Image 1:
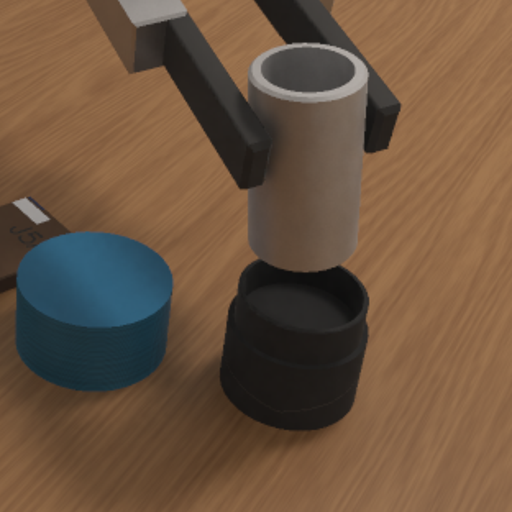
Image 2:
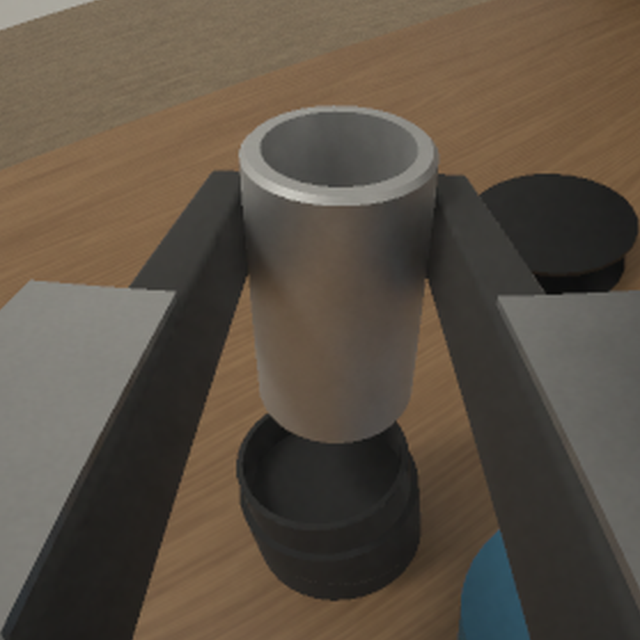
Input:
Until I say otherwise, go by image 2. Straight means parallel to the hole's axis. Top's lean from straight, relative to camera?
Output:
2° toward the camera.

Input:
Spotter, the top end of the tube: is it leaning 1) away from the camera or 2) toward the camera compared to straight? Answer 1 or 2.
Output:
2

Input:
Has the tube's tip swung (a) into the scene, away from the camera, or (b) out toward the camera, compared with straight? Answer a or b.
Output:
a

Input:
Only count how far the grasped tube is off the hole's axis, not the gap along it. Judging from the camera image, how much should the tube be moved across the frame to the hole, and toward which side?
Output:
6.8 mm toward the left

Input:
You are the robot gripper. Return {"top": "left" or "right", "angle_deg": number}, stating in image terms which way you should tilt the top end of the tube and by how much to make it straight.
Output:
{"top": "left", "angle_deg": 7}

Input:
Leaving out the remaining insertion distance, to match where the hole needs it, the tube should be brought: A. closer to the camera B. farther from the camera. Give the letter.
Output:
A
